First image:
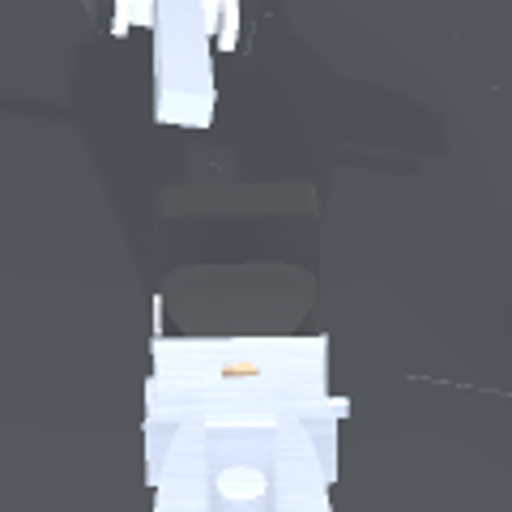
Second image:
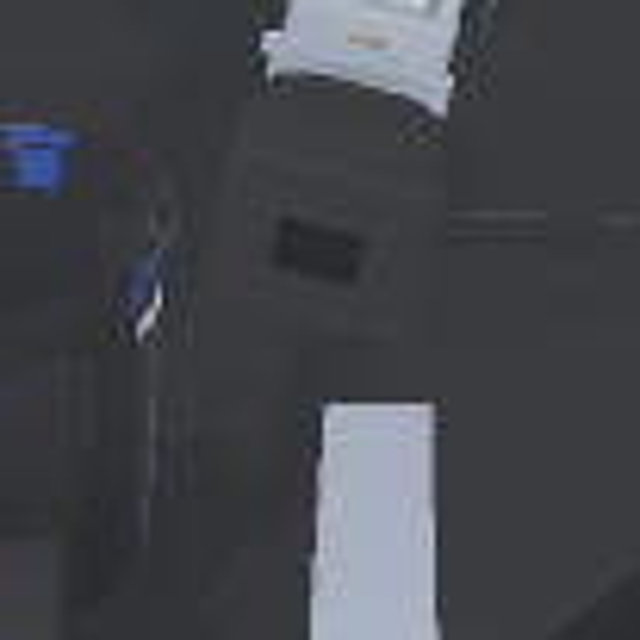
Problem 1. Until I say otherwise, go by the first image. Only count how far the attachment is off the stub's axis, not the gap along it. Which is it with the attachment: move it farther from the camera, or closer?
Move it closer to the camera, 3 mm.
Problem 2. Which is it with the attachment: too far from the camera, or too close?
Too far from the camera, 3 mm.
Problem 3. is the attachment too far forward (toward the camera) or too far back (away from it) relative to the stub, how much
too far back, 3 mm
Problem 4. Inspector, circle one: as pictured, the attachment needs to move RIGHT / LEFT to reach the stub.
Left
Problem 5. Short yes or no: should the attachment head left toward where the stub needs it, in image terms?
Yes
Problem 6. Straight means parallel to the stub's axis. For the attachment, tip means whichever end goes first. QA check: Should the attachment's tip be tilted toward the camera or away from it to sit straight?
The tip should be tilted 7° toward the camera.
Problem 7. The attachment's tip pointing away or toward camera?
away
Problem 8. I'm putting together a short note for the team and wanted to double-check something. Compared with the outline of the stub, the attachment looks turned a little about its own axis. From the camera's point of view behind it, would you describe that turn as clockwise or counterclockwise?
Counterclockwise
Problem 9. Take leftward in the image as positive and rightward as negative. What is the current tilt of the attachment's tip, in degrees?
-3°
